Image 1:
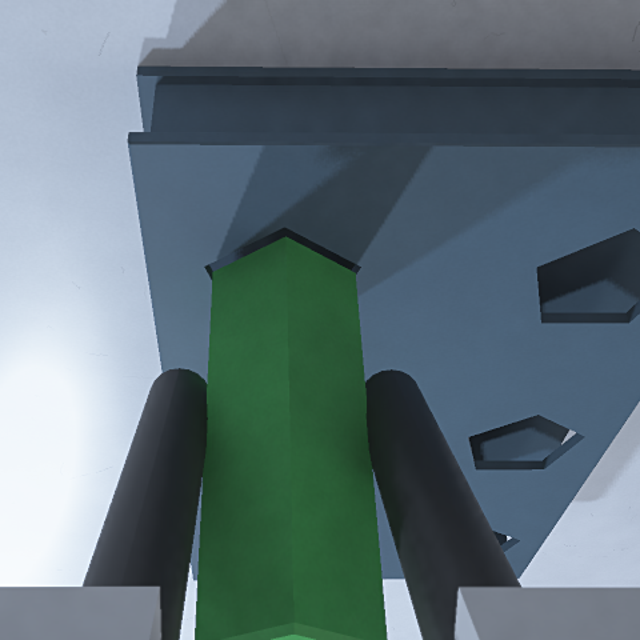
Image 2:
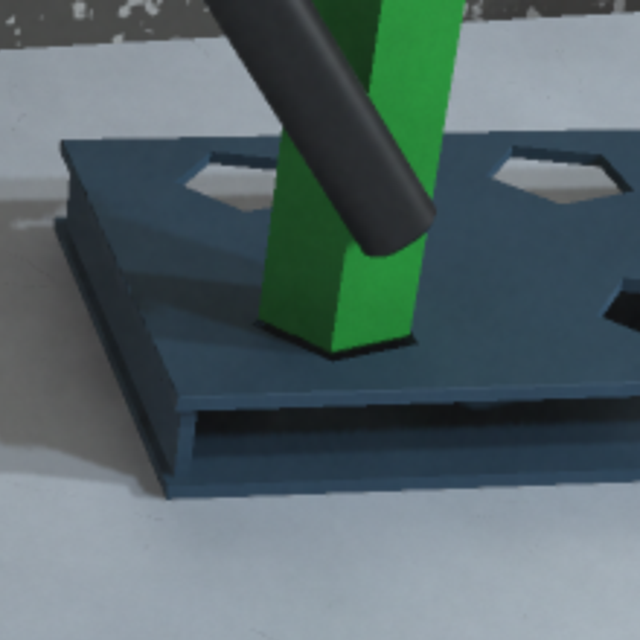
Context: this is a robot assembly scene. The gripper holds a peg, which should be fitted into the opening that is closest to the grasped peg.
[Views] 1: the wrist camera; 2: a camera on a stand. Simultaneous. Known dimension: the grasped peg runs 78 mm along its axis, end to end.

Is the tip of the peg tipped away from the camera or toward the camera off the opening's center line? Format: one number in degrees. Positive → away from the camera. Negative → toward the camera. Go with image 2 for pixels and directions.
1
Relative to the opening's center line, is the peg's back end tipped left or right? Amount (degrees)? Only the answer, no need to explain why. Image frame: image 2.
0 degrees
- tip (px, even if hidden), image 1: [283, 283]
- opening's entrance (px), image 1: [282, 283]
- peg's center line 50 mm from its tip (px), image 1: [287, 499]
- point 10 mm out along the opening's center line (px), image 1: [283, 320]
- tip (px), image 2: [333, 320]
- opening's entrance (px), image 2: [335, 322]
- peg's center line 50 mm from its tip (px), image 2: [369, 78]
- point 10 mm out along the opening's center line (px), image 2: [342, 276]
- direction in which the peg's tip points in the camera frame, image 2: [-0.03, 0.81, 0.59]
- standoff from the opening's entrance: 0.0 cm
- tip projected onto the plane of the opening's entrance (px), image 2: [333, 322]
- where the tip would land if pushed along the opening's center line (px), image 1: [283, 282]
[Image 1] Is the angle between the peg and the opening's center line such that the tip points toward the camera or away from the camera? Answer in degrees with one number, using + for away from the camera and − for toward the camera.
0
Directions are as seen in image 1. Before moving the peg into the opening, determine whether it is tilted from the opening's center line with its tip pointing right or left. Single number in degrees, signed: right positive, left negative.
0
